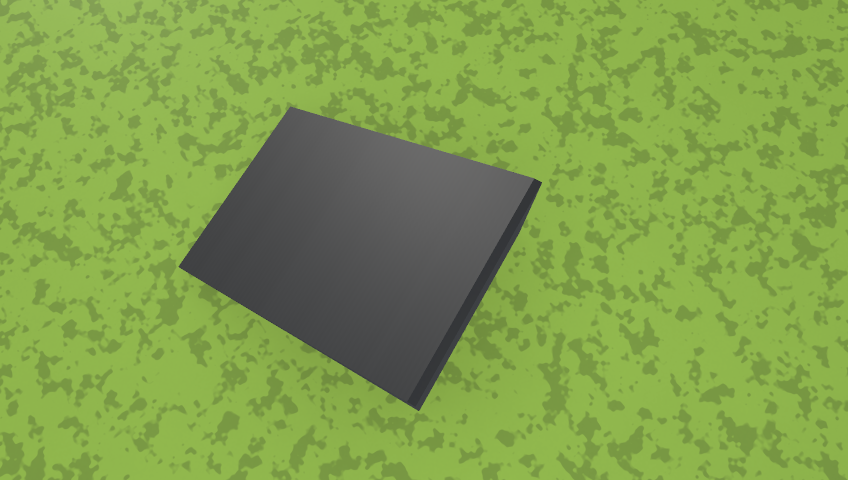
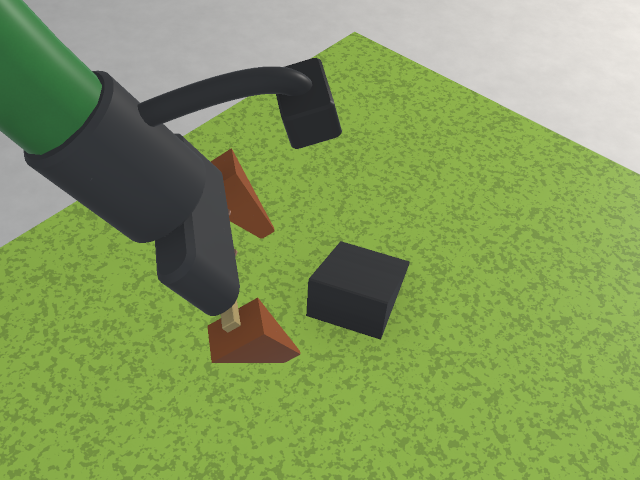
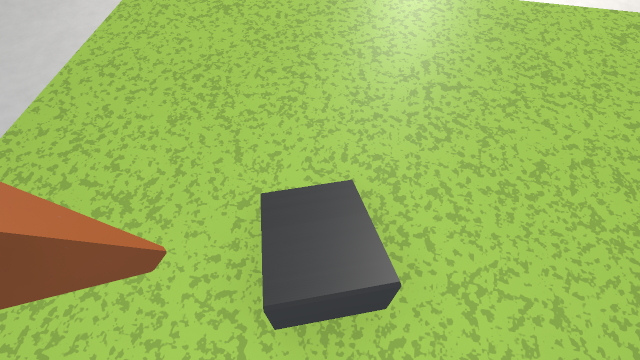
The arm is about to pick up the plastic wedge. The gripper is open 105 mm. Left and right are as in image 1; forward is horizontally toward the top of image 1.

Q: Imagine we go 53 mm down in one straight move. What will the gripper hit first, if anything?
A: The table
